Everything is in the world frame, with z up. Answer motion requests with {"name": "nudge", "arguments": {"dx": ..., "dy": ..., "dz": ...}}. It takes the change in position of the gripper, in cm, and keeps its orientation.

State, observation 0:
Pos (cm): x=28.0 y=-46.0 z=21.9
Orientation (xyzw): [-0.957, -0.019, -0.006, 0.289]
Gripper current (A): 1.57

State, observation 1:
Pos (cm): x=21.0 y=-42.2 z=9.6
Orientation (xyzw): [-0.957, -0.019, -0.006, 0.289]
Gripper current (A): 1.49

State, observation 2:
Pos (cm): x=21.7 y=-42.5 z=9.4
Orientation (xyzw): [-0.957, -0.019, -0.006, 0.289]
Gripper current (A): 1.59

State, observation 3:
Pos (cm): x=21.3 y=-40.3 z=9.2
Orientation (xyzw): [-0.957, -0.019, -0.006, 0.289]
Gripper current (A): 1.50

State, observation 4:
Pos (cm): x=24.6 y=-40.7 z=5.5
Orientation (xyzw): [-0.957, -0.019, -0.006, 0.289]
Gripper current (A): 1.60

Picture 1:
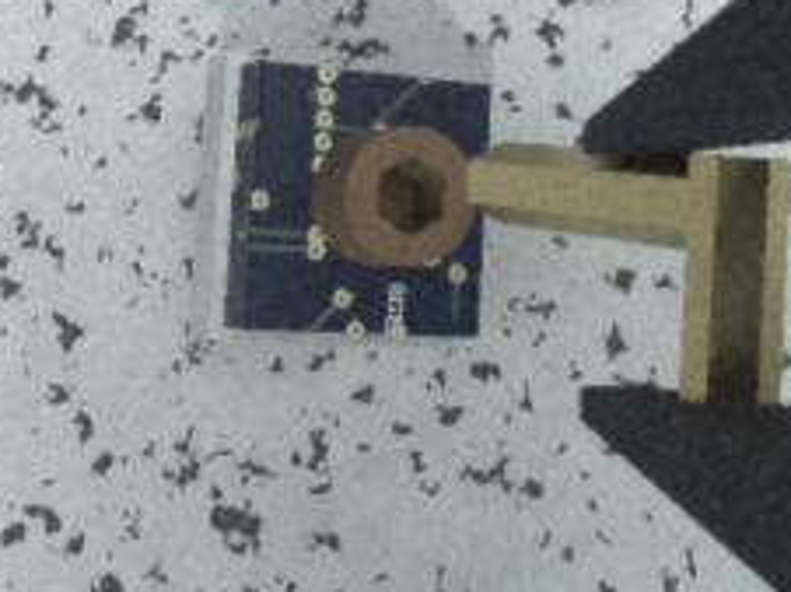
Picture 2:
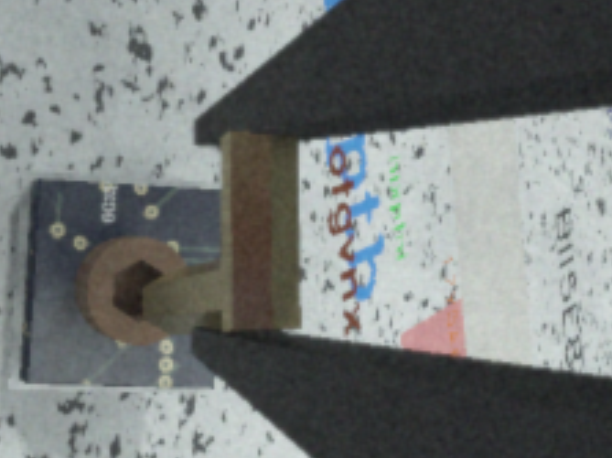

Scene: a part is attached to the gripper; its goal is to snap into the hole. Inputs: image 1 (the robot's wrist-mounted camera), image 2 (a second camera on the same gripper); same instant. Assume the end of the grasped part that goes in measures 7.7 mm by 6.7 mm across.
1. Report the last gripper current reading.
1.60 A
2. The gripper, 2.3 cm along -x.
{"name": "nudge", "arguments": {"dx": -2.3, "dy": 0.0, "dz": 0.0}}
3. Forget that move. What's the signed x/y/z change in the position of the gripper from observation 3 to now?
x=3.3 y=-0.4 z=-3.7
